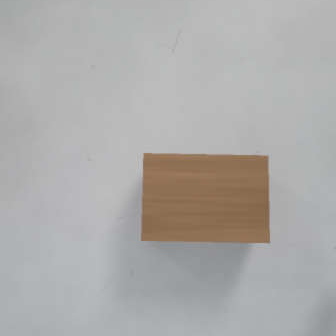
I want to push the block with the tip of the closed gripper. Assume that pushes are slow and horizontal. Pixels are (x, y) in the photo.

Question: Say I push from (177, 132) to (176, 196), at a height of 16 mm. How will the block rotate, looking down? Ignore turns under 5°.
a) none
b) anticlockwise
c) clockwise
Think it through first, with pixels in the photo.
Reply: In the photo, it goes mostly down.
The center of mass is at (202, 200).
The push's line passes left of the center of mass.
Pushing down, left of the center of mass, turns it counterclockwise.
Answer: b
